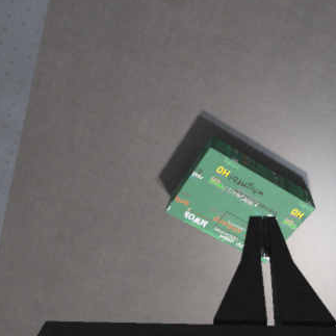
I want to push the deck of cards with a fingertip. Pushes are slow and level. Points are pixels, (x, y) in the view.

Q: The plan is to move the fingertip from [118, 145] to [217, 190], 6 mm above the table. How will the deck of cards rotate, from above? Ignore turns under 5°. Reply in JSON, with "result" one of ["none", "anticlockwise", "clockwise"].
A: {"result": "none"}
